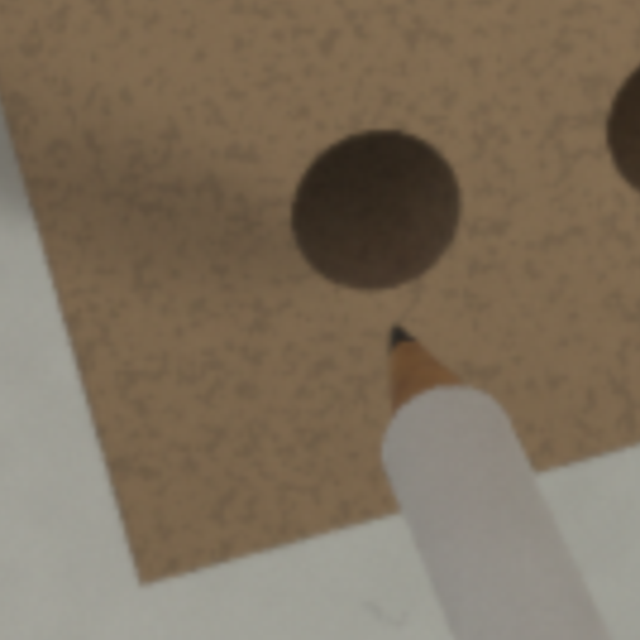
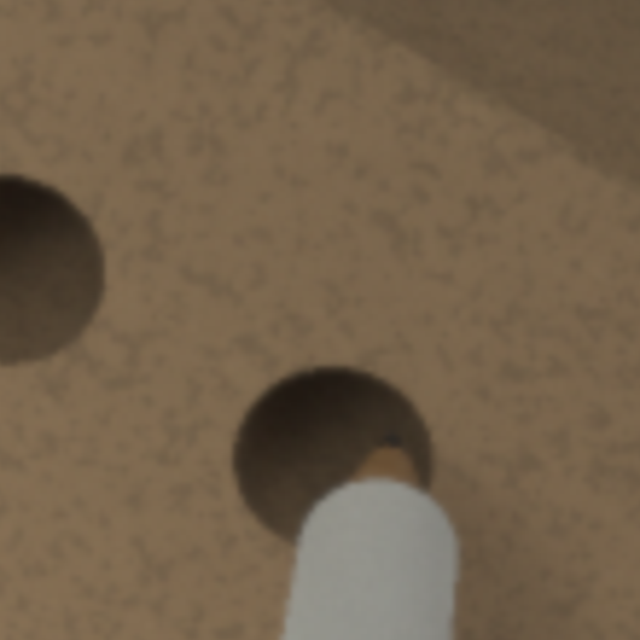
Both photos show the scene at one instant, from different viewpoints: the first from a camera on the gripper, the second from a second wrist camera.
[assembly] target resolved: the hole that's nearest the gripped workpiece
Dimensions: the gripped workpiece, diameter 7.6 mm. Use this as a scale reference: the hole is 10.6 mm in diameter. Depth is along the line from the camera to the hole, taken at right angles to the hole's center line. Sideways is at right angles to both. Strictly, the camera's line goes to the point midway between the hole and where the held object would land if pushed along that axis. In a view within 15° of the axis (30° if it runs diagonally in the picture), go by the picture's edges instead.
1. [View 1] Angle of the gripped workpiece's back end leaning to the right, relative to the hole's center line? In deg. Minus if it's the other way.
0

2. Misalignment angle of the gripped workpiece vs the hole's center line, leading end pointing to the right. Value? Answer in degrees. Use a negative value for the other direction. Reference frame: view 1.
0

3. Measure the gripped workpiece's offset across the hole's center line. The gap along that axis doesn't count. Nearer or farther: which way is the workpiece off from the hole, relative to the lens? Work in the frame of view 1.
Farther

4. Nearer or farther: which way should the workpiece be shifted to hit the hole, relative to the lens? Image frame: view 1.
Nearer
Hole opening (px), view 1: (376, 211)
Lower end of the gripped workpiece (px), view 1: (396, 330)
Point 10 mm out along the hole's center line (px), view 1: (408, 280)
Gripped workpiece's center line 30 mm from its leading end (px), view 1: (502, 571)
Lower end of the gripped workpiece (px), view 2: (392, 440)
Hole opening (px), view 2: (332, 460)
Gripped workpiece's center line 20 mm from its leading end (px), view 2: (373, 590)
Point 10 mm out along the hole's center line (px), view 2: (321, 531)
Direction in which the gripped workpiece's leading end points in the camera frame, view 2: [0.17, -0.42, 0.89]
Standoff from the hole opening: 6.3 mm
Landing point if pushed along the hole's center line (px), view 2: (398, 397)
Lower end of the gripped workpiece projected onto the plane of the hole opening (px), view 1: (376, 285)

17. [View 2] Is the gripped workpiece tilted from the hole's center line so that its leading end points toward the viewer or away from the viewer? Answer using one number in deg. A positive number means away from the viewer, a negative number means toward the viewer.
0
